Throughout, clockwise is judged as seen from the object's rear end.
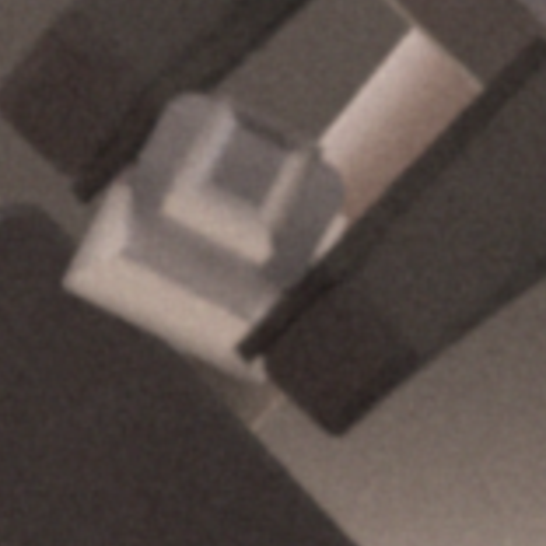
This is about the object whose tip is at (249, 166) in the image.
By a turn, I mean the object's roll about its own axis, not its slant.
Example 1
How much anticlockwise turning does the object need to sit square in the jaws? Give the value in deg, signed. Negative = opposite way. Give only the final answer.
17

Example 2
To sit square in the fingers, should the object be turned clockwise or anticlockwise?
anticlockwise
